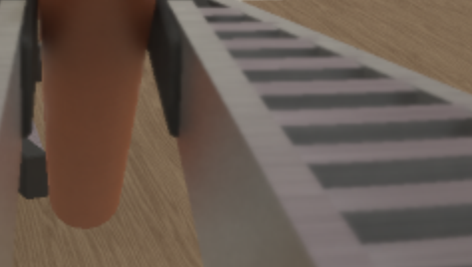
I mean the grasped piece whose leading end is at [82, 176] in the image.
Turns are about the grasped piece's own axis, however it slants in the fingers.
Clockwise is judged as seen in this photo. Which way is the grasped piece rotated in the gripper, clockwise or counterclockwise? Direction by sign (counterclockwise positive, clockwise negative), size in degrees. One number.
4.7
